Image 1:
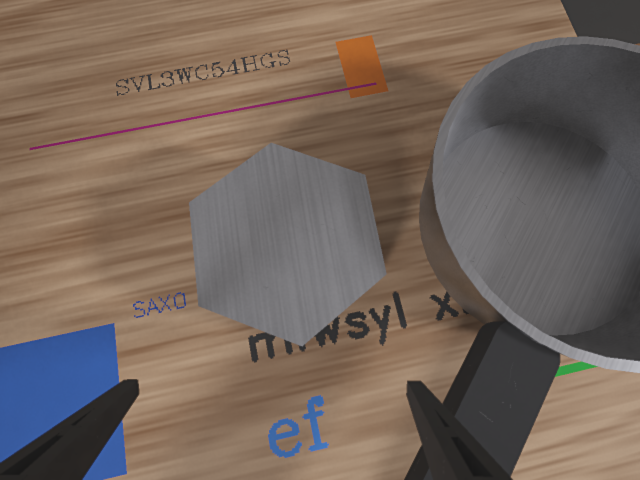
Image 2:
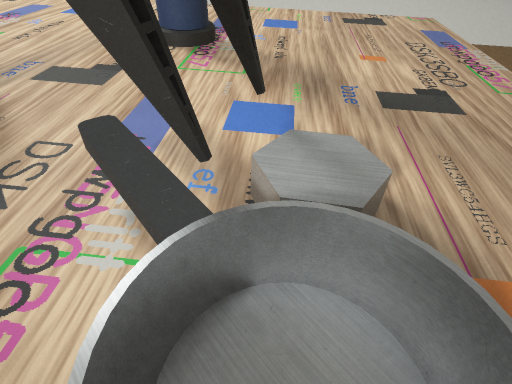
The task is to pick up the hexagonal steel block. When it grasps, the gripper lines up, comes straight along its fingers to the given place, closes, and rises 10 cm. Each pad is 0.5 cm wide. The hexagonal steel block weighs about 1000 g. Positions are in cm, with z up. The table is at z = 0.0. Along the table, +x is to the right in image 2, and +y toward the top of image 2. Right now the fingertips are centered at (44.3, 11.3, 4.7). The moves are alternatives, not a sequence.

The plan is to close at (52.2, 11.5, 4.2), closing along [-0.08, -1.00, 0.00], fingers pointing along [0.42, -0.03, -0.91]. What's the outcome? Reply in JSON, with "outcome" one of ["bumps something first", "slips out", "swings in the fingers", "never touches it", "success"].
{"outcome": "never touches it"}

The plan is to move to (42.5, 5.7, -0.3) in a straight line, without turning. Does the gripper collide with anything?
Yes.
